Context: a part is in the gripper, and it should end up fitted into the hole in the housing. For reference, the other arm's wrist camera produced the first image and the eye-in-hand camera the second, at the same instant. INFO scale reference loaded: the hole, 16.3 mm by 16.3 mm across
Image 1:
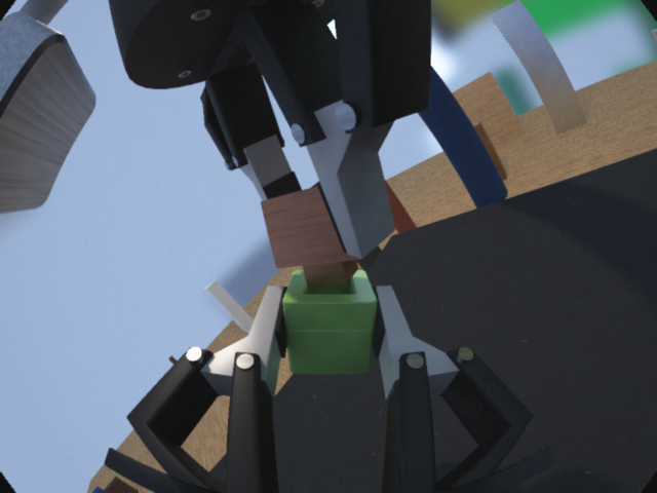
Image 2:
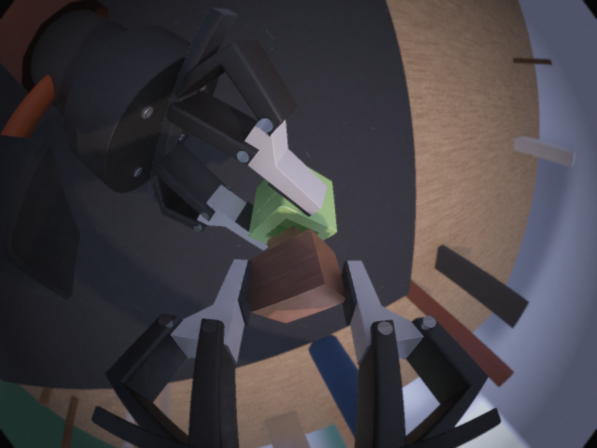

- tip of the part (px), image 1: (334, 278)
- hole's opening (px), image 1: (329, 283)
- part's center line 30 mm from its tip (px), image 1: (315, 194)
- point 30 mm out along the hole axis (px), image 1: (329, 198)
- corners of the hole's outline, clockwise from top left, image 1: (308, 275), (350, 275), (354, 293), (304, 293)
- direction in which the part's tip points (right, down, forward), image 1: [0.21, 0.96, 0.17]
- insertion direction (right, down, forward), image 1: [0.00, 0.97, 0.25]
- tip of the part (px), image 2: (289, 240)
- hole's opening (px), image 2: (291, 234)
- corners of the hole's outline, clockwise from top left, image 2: (266, 236), (286, 219), (317, 233), (295, 247)
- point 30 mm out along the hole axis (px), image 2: (288, 301)
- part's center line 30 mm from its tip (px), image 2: (301, 303)
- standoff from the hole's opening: 2.0 mm
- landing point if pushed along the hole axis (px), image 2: (289, 236)
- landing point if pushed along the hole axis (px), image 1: (334, 283)
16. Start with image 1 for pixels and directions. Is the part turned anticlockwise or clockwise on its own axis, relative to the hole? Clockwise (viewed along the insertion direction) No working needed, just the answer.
clockwise
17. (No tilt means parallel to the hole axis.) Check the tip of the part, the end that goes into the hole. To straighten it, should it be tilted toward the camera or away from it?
Away from it
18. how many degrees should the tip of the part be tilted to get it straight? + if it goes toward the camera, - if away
-4°
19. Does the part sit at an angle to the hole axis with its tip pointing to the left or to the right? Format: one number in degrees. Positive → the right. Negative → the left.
+12
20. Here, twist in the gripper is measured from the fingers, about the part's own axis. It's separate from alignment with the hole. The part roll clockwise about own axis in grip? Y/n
no
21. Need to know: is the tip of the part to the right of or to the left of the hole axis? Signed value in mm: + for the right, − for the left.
+1.5
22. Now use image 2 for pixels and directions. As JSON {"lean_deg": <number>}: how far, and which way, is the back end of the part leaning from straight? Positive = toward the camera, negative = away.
{"lean_deg": 8}
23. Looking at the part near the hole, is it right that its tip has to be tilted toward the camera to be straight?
Yes
